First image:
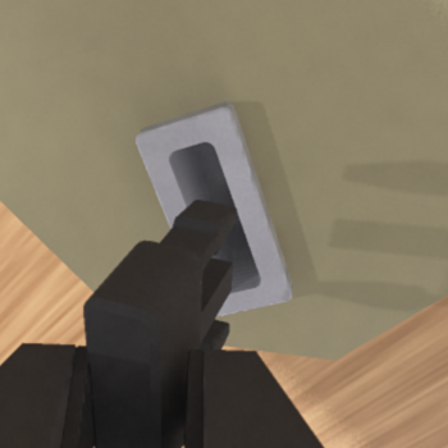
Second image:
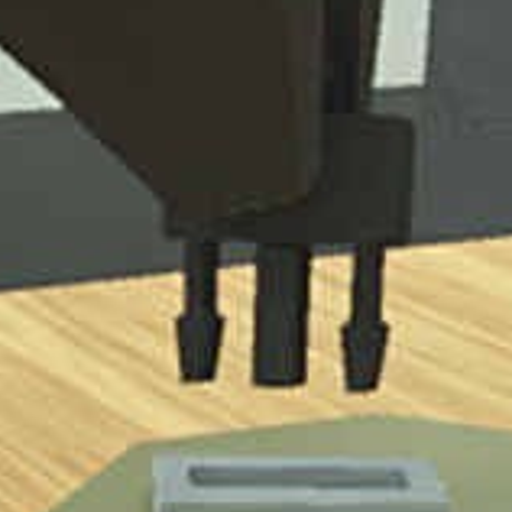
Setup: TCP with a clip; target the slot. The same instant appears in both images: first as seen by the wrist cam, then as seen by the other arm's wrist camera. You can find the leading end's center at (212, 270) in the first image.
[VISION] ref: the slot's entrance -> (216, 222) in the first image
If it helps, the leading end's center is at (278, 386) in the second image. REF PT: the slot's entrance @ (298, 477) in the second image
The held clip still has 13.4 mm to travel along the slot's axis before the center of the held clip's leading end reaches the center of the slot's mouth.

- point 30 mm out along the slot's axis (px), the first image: (190, 303)
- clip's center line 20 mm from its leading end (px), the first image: (169, 336)
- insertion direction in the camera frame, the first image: [0.16, -0.49, 0.86]
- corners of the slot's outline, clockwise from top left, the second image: (187, 465), (402, 468), (412, 489), (189, 487)
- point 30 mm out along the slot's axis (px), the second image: (309, 269)
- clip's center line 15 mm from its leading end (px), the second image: (283, 277)
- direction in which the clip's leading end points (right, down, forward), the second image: [-0.02, 0.97, 0.22]
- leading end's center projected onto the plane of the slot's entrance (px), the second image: (274, 477)
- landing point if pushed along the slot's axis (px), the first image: (222, 237)

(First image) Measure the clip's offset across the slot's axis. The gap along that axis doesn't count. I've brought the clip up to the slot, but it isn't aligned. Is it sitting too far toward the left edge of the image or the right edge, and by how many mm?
The right edge, 2 mm

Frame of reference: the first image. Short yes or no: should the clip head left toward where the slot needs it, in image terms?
Yes

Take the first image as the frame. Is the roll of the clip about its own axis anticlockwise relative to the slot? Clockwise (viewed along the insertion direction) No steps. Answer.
no

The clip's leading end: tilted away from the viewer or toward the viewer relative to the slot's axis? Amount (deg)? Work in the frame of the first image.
toward, 6°

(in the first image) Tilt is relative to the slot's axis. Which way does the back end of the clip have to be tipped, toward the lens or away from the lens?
Toward the lens

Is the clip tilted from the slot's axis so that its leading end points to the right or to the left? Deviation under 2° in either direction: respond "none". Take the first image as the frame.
right

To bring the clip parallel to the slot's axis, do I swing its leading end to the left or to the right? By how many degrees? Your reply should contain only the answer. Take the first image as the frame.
left, 10°

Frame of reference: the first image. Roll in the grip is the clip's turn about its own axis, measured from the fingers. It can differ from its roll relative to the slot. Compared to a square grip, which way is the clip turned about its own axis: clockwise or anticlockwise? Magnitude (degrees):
anticlockwise, 1°

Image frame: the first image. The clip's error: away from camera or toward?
Away from the camera.

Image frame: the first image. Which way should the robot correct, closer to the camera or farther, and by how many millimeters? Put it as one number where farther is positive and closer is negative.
-3 mm
